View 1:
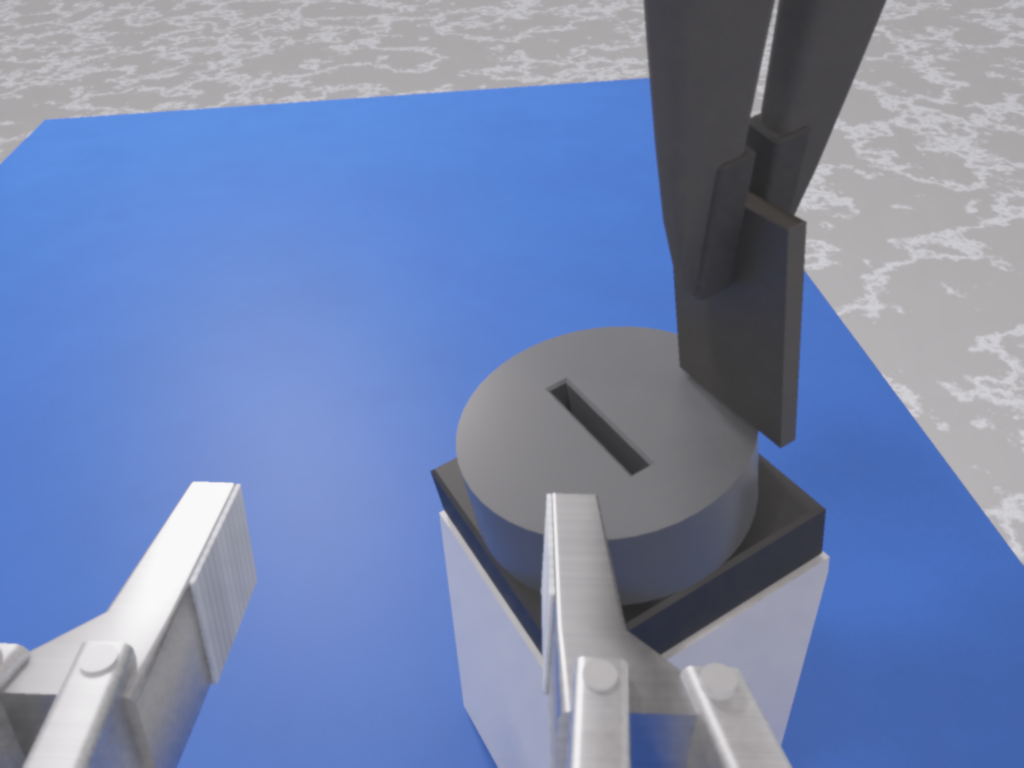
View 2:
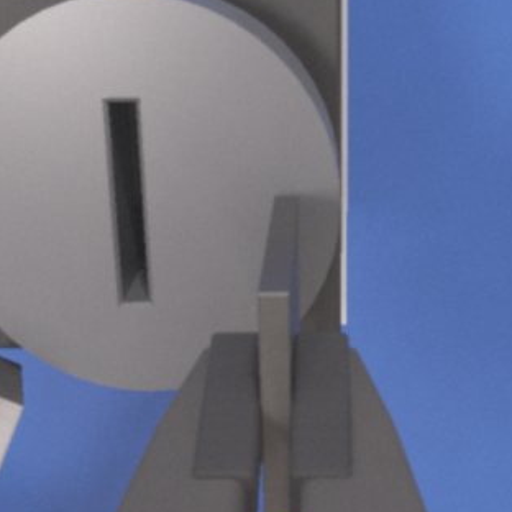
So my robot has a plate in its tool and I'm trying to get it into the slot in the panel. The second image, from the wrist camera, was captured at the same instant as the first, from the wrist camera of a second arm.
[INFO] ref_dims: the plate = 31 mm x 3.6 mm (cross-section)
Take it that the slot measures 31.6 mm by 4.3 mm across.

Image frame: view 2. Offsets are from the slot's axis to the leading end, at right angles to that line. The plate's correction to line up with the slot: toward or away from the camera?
Toward
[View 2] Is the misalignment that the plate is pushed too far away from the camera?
Yes
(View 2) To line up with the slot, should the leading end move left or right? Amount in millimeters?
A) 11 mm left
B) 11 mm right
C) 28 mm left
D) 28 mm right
C
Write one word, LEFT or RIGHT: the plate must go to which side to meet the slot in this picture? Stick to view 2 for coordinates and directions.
LEFT
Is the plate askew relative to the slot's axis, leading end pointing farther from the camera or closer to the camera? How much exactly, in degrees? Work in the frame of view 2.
0°
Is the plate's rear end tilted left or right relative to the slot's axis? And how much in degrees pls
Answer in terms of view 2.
0°
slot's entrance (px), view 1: (596, 423)
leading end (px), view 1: (734, 401)
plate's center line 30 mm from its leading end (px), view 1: (732, 280)
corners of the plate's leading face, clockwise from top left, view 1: (679, 367), (693, 360), (795, 440), (780, 449)
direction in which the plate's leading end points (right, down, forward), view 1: [0.18, 0.74, 0.65]
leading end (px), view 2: (288, 292)
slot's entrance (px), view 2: (128, 206)
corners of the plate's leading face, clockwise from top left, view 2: (274, 195), (298, 195), (300, 382), (278, 382)
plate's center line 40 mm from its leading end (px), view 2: (278, 390)
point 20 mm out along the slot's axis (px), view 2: (105, 241)
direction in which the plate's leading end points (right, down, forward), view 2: [0.01, -0.39, 0.92]
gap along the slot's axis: 1 mm
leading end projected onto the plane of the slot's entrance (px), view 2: (288, 289)
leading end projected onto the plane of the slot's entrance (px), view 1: (734, 406)
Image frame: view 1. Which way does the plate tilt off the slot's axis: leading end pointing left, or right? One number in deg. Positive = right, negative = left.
0
